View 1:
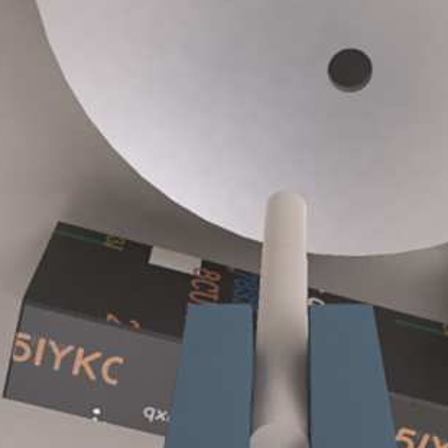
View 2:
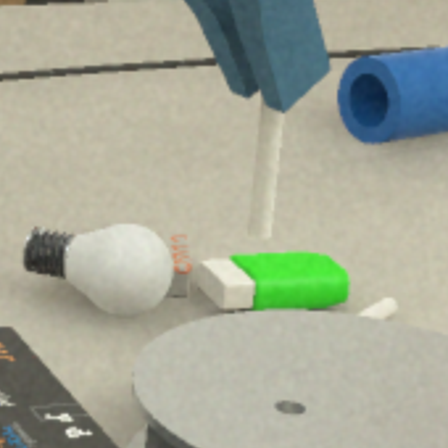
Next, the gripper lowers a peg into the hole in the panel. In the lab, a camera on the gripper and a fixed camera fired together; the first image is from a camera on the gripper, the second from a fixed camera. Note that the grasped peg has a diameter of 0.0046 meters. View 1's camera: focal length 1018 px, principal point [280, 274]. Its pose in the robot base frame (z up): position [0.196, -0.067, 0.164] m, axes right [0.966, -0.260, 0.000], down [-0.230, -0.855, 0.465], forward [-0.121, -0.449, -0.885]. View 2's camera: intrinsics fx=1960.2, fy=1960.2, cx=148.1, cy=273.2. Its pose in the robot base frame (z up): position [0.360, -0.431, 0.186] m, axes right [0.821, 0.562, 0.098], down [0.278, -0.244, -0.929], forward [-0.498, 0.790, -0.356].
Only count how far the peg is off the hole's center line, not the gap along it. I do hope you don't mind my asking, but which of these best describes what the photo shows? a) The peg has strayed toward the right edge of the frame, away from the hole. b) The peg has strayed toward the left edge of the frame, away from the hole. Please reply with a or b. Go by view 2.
b
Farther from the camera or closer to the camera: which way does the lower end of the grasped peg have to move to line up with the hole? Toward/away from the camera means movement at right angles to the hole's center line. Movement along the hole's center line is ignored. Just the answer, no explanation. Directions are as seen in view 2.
Closer
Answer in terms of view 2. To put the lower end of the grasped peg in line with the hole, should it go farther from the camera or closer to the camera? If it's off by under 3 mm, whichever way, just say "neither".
neither
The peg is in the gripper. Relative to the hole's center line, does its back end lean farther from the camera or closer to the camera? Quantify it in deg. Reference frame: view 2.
0 degrees
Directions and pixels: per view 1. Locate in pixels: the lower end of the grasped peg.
[285, 208]
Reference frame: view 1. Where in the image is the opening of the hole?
[350, 70]
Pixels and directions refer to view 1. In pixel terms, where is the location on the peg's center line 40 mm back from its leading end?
[279, 422]
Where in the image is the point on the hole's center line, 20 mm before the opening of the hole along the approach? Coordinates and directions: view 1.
[359, 117]
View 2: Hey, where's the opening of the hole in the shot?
[290, 407]
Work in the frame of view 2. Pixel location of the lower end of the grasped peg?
[259, 234]
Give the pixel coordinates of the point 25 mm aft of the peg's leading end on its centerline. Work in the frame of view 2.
[271, 112]
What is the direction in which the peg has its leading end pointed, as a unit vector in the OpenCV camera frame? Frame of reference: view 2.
[-0.08, 0.93, 0.35]
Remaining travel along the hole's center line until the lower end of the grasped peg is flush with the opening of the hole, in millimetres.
35.0 mm
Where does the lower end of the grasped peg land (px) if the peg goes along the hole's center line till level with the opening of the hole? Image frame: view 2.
[238, 396]
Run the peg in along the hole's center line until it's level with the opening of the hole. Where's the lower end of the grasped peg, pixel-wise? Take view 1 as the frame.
[284, 109]
